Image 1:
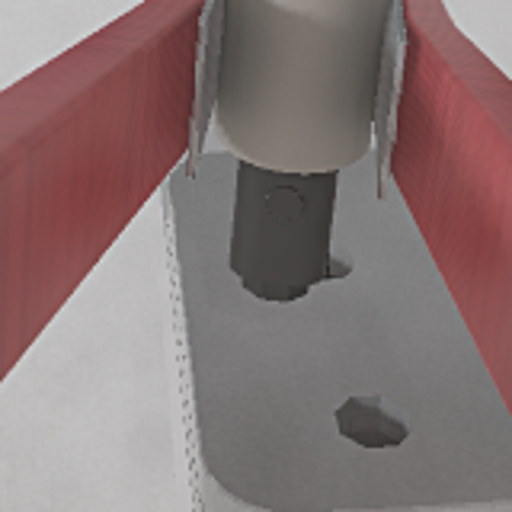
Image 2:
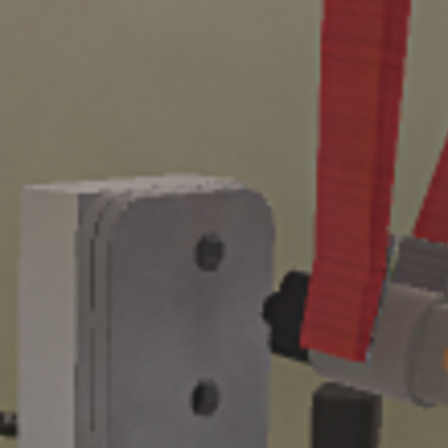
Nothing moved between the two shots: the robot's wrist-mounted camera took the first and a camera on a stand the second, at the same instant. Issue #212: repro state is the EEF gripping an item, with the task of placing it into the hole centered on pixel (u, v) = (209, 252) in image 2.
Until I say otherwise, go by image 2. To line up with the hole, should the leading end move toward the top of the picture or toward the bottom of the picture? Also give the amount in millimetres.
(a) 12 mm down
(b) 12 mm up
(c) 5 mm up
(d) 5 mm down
b
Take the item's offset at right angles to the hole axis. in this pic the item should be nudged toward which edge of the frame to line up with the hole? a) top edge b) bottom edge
a
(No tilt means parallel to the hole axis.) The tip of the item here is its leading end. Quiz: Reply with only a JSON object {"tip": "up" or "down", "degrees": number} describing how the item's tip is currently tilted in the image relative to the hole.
{"tip": "up", "degrees": 4}
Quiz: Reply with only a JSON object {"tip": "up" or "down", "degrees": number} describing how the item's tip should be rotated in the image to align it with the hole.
{"tip": "down", "degrees": 4}
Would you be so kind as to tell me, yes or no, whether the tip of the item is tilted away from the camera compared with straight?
Yes
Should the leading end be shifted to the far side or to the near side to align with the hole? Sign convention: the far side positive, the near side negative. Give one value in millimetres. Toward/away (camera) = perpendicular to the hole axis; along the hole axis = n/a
-14
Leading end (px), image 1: (275, 284)
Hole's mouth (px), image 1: (373, 421)
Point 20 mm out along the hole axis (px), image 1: (385, 294)
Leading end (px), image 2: (275, 309)
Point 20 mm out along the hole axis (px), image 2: (265, 260)
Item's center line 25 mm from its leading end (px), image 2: (343, 327)
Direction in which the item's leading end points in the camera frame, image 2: [-0.59, -0.23, 0.78]
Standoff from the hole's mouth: 12 mm
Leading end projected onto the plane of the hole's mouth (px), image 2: (241, 303)
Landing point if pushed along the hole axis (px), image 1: (271, 357)
